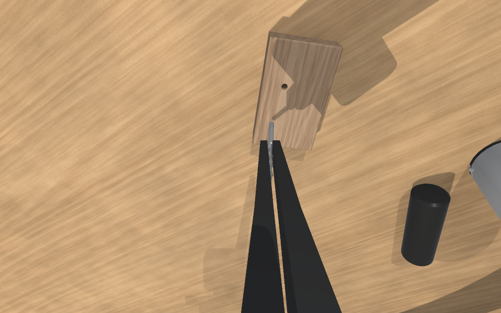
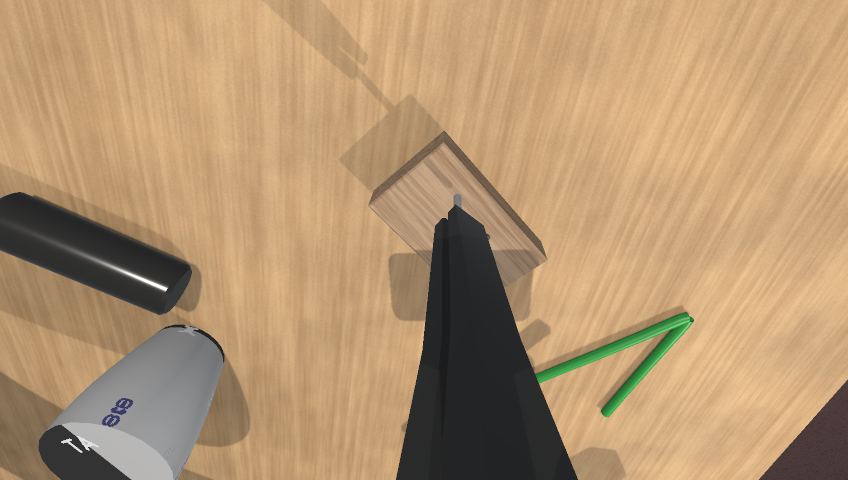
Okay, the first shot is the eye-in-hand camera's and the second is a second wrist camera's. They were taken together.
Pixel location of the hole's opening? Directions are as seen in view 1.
x=284, y=86
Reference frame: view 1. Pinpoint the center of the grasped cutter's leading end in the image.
x=271, y=123
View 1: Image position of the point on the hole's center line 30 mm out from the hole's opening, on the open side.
x=289, y=105
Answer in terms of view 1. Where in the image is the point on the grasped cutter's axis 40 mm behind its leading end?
x=270, y=159
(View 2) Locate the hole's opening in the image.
x=485, y=237
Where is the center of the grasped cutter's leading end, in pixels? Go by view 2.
x=457, y=197
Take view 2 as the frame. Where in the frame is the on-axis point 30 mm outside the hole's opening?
x=490, y=275
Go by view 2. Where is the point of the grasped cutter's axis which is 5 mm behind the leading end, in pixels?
x=457, y=201
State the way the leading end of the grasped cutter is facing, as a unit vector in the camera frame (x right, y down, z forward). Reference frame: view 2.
[0.05, -0.42, 0.91]
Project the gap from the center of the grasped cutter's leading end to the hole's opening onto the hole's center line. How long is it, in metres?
0.0039 m
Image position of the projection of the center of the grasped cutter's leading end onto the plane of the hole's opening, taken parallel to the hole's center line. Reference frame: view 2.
x=457, y=193
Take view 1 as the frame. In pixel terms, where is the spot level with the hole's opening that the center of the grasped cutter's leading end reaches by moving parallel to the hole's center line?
x=271, y=120
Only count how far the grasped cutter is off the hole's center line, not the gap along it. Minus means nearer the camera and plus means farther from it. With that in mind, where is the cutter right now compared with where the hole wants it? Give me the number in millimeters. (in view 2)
-22.8 mm
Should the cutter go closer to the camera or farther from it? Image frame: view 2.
Farther
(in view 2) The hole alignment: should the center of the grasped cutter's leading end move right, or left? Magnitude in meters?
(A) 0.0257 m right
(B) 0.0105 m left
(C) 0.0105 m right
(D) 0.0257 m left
C
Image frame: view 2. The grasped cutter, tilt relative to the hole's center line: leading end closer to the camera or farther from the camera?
farther
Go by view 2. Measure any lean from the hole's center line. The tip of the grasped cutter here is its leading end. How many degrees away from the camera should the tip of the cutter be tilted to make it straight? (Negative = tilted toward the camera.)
-4.8°
